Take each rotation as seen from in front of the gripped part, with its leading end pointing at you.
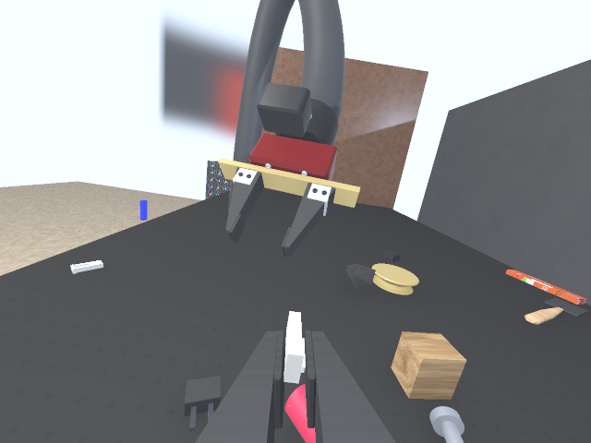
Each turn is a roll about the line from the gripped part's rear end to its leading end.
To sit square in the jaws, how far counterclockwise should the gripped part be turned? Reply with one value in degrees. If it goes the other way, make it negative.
-8.7
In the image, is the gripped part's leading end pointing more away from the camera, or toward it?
away
